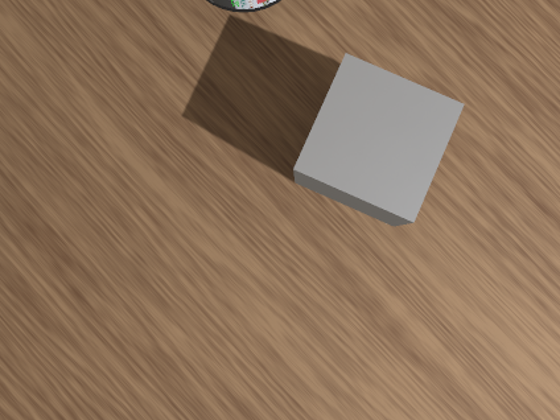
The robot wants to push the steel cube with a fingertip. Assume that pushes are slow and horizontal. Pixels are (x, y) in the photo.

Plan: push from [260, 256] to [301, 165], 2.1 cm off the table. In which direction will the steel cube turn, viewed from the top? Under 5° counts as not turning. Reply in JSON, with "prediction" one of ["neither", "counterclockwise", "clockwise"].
{"prediction": "clockwise"}
